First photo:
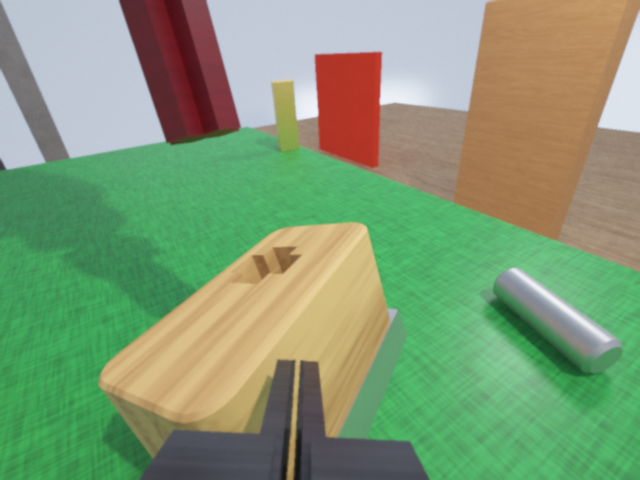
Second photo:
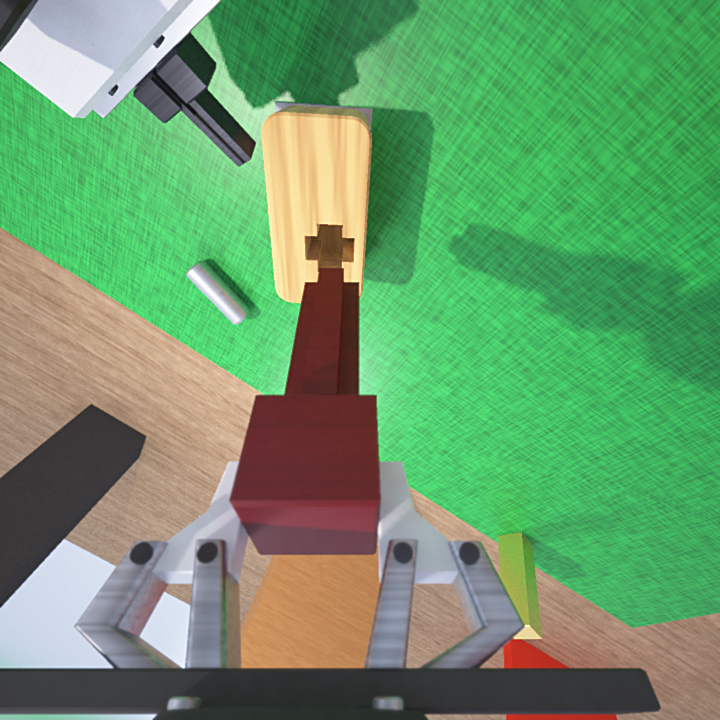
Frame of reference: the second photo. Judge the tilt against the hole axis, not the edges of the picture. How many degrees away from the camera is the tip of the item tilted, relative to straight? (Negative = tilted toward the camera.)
-8°

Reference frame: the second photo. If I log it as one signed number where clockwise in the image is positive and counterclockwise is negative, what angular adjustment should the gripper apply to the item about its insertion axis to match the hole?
3°

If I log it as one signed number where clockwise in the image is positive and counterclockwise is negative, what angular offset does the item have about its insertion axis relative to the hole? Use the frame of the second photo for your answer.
-3°

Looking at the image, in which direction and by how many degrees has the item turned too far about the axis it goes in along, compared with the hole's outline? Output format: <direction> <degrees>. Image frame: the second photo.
counterclockwise 3

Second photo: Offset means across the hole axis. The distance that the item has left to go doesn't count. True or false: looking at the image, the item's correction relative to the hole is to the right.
False
